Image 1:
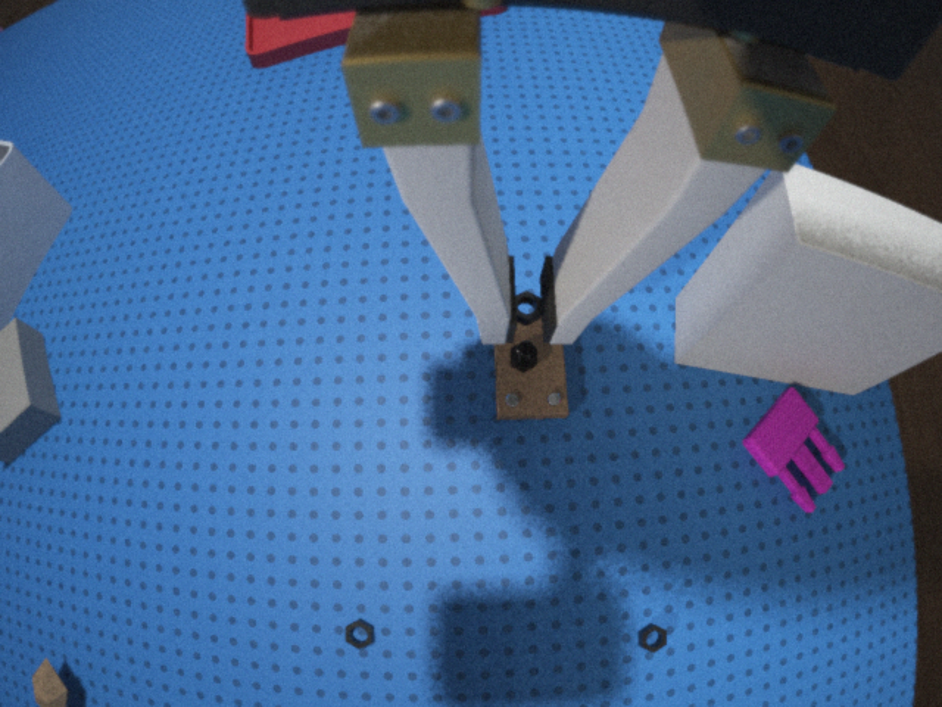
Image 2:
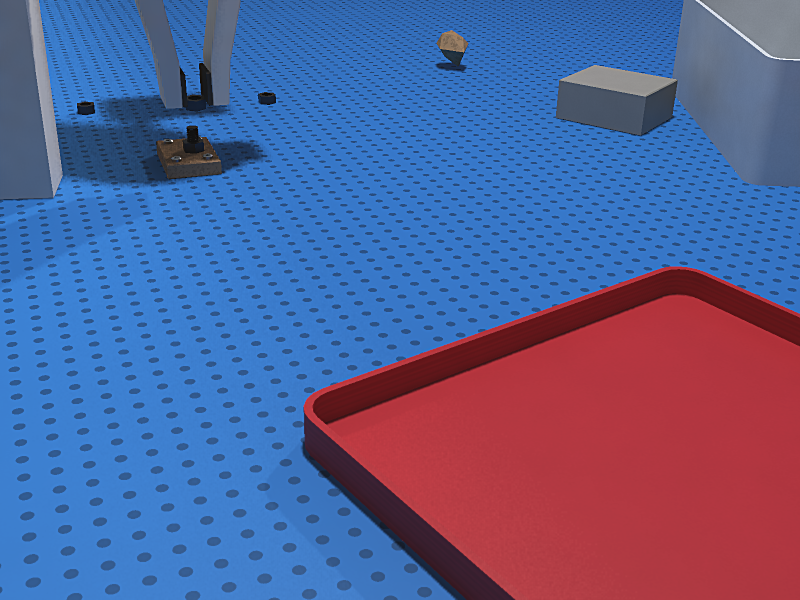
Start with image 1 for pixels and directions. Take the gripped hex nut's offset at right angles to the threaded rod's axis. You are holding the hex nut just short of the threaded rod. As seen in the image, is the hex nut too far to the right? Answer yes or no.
No
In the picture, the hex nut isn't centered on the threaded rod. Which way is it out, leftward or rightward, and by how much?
Leftward, 3.4 mm
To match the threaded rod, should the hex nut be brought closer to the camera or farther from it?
Closer
